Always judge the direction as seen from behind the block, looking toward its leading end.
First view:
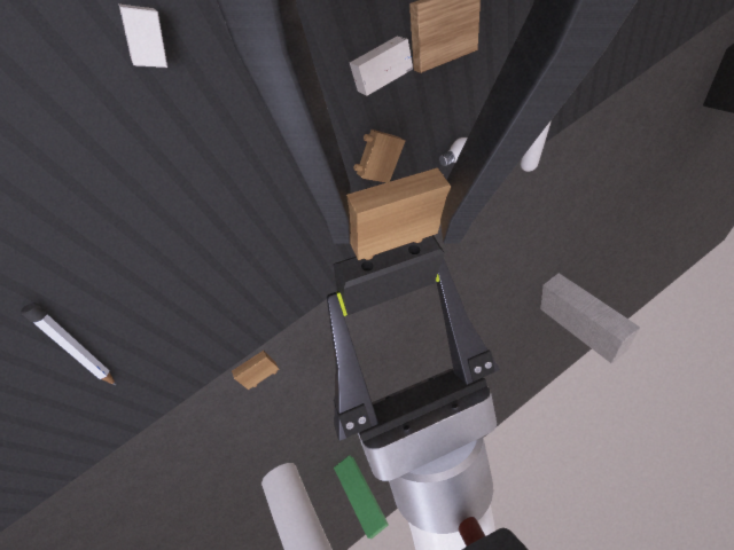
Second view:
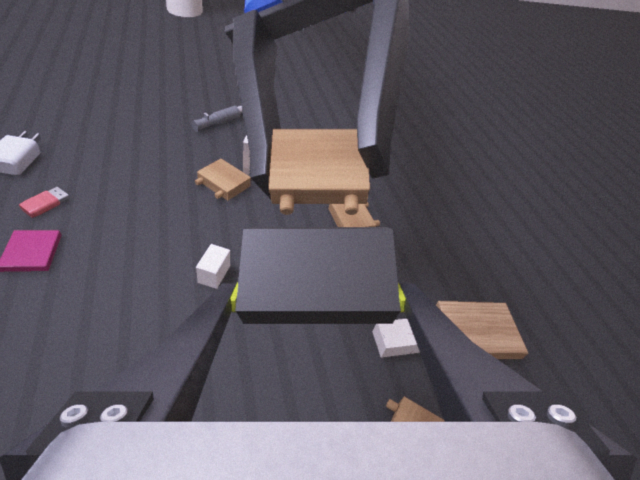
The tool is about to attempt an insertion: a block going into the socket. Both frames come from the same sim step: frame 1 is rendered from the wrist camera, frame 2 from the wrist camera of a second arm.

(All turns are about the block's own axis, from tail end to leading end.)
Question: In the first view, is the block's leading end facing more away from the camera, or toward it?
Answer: Away

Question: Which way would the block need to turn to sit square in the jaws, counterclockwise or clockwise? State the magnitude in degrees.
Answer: Clockwise, 22.4°
